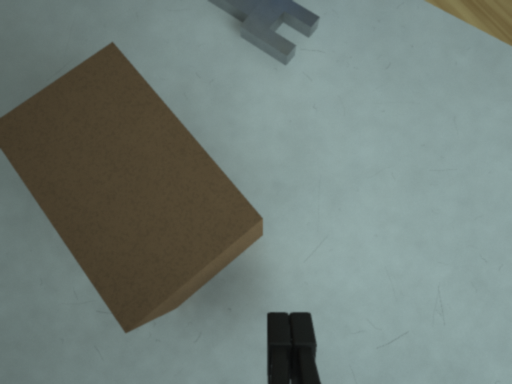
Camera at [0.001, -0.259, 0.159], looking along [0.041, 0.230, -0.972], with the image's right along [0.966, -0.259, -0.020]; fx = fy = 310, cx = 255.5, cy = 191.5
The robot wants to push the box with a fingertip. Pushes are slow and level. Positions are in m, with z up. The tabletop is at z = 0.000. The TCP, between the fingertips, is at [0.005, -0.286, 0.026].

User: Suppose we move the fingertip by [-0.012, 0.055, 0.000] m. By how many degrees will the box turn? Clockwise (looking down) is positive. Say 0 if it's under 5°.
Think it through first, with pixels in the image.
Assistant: The push goes from [288, 332] to [225, 208].
In the image, it goes mostly up.
The center of mass is at [148, 190].
The push's line passes right of the center of mass.
Pushing up, right of the center of mass, turns it counterclockwise.
Answer: -16

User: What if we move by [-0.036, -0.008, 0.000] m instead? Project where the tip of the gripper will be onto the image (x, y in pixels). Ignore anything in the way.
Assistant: [205, 379]

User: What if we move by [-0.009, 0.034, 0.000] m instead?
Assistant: [243, 254]

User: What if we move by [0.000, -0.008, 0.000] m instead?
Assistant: [293, 353]

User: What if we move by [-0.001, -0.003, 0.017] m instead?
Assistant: [291, 352]

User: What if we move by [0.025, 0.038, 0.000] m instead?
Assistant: [319, 224]

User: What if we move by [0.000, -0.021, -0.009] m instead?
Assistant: [300, 380]

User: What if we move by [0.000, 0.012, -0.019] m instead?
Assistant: [277, 297]
